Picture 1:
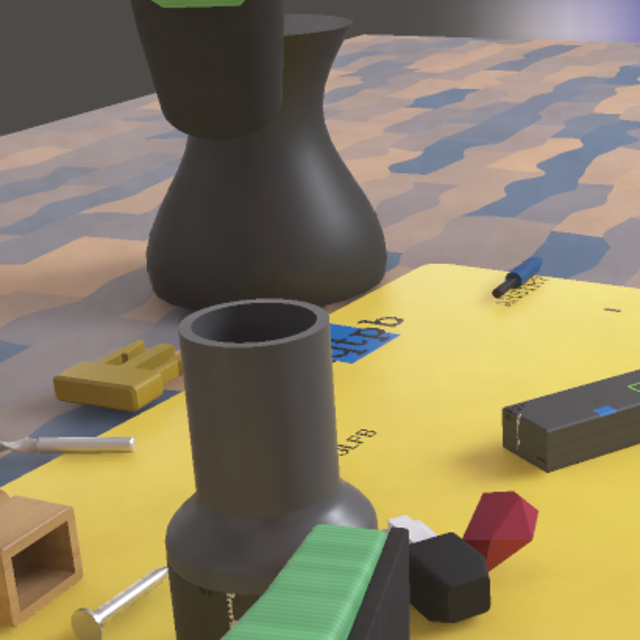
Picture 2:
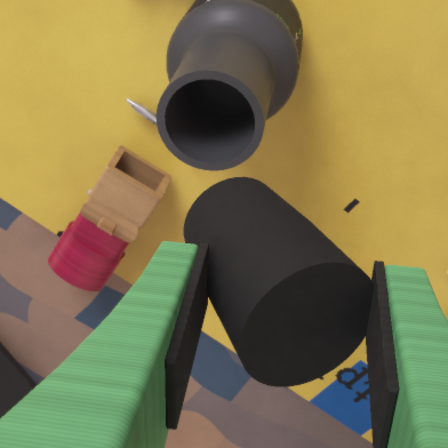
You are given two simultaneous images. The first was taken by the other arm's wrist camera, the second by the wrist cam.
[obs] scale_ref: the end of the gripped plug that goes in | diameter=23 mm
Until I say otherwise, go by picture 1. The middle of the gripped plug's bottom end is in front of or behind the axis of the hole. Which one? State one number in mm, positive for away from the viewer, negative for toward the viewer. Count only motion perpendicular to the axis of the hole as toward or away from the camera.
-11.2
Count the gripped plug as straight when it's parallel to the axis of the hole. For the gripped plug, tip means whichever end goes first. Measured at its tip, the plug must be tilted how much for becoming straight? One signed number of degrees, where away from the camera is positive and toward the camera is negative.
-30°
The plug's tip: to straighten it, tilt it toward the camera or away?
Toward, by 30°.
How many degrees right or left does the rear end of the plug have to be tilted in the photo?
2° right.
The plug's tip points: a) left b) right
b
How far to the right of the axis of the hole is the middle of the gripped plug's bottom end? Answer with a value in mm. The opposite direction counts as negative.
-2.2
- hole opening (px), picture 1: (254, 321)
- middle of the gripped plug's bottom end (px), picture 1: (221, 99)
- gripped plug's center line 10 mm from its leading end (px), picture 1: (215, 51)
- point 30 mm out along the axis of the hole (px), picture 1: (240, 163)
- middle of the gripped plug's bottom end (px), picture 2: (231, 221)
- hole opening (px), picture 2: (209, 122)
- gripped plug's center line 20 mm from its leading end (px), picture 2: (275, 280)
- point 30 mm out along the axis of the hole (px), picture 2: (187, 178)
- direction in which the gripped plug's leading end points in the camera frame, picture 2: [-0.37, -0.44, 0.82]
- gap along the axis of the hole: 43.3 mm
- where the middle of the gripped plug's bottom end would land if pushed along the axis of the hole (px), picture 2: (253, 131)
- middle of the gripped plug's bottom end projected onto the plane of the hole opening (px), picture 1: (244, 342)
